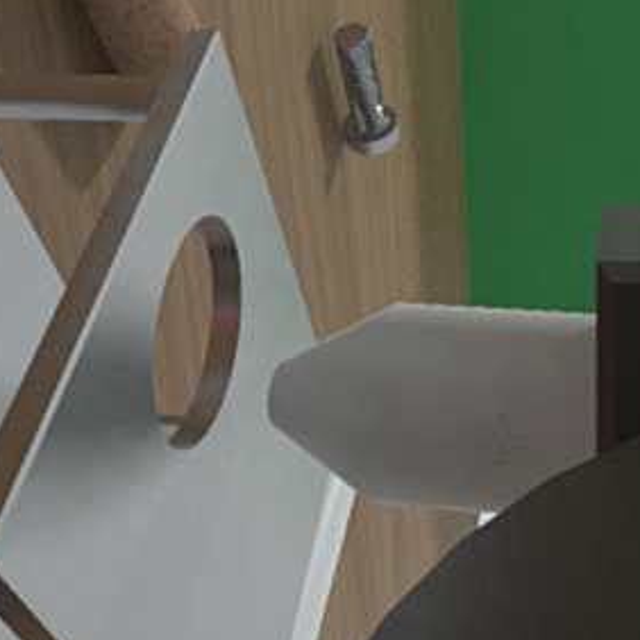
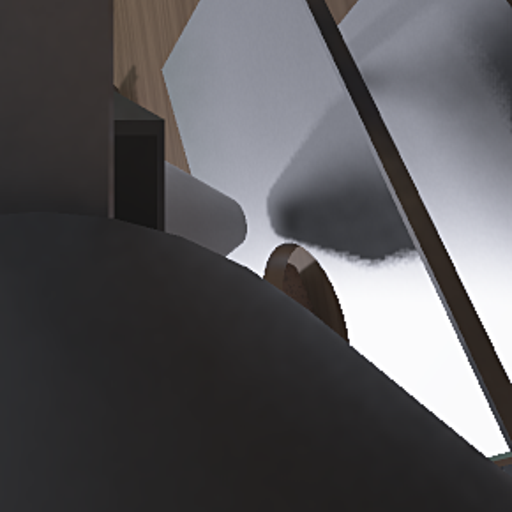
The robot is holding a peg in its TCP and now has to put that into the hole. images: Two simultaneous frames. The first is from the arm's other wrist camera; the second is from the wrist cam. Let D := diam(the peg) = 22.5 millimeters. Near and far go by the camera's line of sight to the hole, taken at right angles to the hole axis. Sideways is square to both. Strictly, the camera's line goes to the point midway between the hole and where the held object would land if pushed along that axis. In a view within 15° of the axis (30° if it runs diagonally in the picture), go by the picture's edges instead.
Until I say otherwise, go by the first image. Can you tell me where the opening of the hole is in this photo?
(201, 329)
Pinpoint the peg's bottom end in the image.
(282, 392)
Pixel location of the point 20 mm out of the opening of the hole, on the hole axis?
(386, 334)
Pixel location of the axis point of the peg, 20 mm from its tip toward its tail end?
(442, 404)
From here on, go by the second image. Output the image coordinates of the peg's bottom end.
(233, 221)
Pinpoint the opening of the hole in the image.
(302, 324)
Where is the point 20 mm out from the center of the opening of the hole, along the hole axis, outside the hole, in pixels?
(176, 322)
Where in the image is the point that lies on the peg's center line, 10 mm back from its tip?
(180, 223)
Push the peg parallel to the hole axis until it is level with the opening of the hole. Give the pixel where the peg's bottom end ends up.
(258, 221)
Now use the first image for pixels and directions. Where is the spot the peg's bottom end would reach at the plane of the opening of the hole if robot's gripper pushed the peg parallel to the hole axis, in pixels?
(245, 391)
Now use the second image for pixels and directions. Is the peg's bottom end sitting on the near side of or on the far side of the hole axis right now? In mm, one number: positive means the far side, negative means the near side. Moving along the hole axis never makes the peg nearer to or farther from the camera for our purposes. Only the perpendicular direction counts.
8.6
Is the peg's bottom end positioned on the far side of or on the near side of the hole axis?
far side
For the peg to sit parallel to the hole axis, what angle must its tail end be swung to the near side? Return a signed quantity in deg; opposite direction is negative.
-7
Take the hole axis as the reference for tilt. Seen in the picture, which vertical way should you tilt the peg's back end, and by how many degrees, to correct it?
Up, 3°
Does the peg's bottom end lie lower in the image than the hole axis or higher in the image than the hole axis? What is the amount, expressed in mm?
higher, 15.8 mm
